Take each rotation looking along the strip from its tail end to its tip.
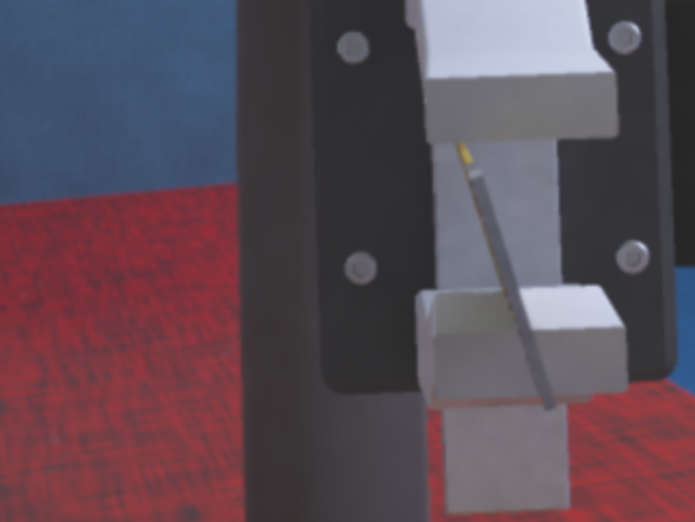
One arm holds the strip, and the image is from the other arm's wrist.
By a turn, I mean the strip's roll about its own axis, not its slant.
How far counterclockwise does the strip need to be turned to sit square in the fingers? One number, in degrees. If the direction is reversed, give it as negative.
16
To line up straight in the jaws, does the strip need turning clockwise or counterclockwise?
counterclockwise
